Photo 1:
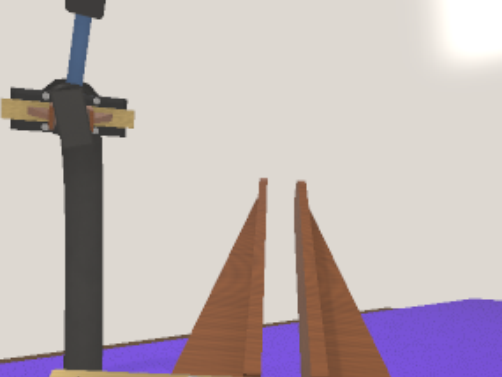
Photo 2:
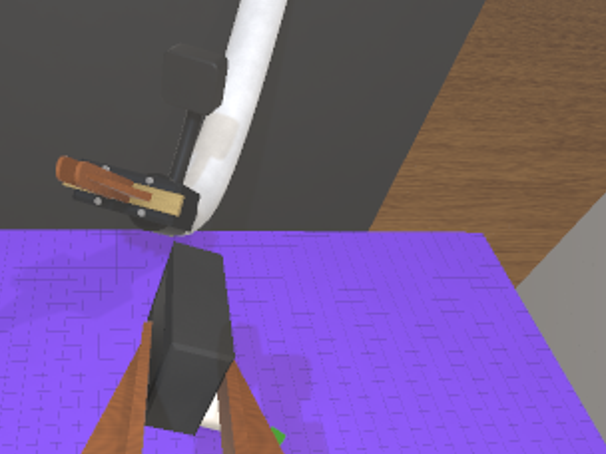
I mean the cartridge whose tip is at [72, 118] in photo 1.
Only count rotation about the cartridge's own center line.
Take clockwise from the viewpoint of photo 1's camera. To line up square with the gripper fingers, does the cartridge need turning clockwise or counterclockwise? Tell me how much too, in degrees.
clockwise, 13°
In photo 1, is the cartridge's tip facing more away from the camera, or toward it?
toward
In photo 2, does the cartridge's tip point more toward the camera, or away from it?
away
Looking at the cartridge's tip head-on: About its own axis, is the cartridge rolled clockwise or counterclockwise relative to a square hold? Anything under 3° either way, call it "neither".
counterclockwise
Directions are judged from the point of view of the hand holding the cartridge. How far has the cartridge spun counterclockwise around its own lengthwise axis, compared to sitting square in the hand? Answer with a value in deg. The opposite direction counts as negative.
-13
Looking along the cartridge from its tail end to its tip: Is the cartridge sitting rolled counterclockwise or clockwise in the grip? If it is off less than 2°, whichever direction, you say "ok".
clockwise
